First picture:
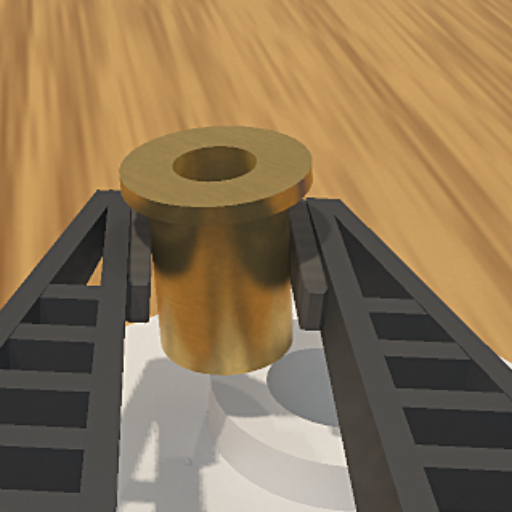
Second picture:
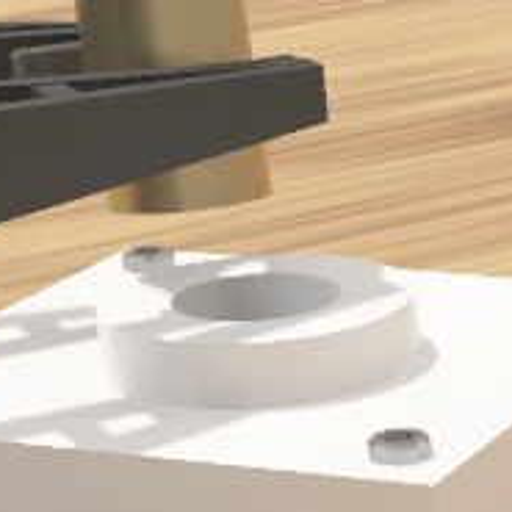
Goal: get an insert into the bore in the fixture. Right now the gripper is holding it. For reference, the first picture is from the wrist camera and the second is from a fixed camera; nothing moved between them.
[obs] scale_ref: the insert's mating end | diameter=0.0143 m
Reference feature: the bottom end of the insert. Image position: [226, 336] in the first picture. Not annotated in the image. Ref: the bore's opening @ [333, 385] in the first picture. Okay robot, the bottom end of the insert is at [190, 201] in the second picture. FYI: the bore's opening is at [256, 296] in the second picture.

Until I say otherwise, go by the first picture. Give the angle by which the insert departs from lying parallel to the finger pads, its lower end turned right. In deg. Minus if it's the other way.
7

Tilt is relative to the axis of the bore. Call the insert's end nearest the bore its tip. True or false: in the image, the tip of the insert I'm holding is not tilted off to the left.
True

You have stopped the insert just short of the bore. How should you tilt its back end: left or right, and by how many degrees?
Right, 7°
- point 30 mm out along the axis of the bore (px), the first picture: [367, 135]
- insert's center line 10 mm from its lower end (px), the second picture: [173, 86]
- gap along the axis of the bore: 6 mm
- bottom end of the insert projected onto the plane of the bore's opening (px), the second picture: [198, 265]
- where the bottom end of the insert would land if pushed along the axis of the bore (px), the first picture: [222, 381]

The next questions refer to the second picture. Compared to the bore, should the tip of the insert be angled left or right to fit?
Left.

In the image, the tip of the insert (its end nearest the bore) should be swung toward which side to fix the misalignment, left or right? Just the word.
left
